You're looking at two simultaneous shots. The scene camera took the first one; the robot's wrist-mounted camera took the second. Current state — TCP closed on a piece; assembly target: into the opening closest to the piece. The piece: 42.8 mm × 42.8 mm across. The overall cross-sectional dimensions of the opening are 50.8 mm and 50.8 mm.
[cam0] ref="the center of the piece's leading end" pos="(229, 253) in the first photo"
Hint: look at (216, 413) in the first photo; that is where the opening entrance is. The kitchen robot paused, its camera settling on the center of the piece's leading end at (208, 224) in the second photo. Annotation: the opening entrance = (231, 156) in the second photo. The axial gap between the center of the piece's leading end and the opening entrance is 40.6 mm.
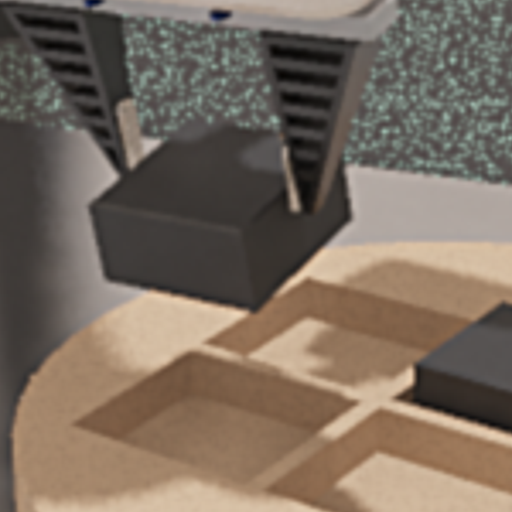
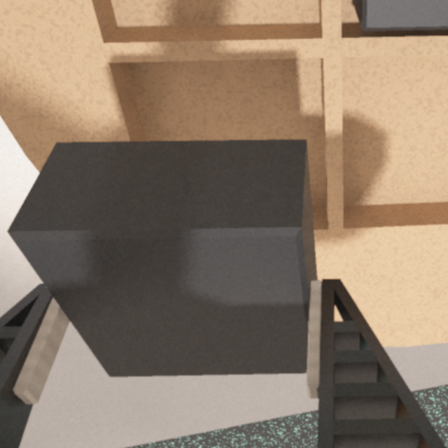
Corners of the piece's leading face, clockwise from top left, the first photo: (110, 282), (204, 198), (349, 224), (255, 314)
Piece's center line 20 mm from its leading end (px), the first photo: (215, 181)
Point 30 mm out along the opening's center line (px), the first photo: (215, 302)
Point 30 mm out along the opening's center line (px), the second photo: (218, 217)
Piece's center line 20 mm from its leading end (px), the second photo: (190, 304)
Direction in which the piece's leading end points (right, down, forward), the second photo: [-0.02, -0.76, 0.66]
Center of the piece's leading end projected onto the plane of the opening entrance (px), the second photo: (228, 137)
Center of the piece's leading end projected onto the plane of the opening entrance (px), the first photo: (229, 404)
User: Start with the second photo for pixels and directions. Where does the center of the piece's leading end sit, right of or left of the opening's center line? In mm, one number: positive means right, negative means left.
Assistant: -1.8
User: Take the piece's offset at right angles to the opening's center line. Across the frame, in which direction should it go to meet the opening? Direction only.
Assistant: right
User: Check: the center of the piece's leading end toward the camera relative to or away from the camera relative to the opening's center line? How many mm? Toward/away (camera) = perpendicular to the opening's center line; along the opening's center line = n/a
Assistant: Toward, 5.2 mm
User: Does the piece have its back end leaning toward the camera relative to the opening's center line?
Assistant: No
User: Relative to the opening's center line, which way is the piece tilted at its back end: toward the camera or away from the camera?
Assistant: Away
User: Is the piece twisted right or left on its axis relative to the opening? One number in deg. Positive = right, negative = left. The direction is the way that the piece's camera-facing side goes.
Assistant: -0.6
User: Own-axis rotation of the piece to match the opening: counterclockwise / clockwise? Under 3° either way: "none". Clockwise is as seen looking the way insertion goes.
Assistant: none
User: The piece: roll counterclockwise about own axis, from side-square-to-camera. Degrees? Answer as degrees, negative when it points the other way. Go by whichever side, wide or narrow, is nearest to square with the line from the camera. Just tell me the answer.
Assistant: 19.6
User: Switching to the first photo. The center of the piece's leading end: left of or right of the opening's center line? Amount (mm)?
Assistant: Right, 3.1 mm
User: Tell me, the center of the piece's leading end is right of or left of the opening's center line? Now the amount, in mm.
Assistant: Right, 3.1 mm
